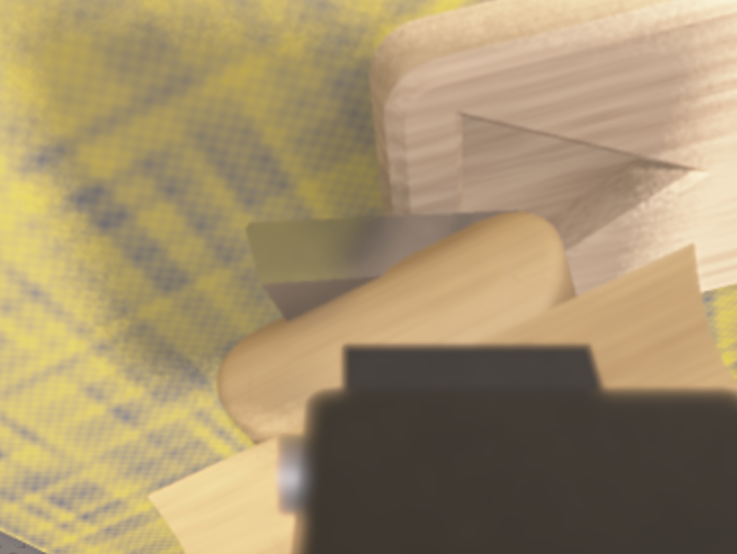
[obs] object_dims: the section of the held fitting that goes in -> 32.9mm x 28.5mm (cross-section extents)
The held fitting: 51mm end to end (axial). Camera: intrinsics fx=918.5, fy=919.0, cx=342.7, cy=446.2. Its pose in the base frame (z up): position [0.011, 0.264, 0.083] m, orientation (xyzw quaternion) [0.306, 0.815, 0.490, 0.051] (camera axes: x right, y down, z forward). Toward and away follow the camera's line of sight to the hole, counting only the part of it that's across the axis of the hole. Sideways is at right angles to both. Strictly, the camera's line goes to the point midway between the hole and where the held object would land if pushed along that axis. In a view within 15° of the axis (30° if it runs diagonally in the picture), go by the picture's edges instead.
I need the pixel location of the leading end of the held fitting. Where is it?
(375, 278)

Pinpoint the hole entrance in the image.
(542, 214)

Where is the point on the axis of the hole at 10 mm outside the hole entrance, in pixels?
(571, 275)

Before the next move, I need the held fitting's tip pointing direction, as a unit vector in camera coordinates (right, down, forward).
[-0.24, -0.77, 0.59]

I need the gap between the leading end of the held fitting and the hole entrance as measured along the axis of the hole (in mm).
2.7 mm

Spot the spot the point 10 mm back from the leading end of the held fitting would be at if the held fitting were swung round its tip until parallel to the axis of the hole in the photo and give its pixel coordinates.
(396, 343)

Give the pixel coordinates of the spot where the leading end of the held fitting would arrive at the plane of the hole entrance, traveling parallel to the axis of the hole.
(370, 261)

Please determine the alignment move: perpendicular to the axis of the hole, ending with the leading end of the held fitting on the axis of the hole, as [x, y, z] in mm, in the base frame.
[-19.3, 9.3, 0.0]

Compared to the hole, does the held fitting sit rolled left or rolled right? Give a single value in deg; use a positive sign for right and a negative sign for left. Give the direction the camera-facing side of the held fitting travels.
-14

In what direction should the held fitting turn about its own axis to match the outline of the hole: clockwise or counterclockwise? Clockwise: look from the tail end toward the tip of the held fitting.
Clockwise

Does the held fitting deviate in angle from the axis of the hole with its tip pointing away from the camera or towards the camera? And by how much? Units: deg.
Away, 5°

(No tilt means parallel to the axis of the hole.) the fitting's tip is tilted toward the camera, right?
no

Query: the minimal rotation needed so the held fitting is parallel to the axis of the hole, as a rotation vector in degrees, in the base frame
[-4, 4, 0]

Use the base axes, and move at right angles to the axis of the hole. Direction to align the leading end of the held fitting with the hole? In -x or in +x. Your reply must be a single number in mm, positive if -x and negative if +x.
19.3

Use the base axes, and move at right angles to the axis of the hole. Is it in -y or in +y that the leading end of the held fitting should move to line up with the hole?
+y

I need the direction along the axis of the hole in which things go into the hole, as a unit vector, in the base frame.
[0.00, 0.00, -1.00]
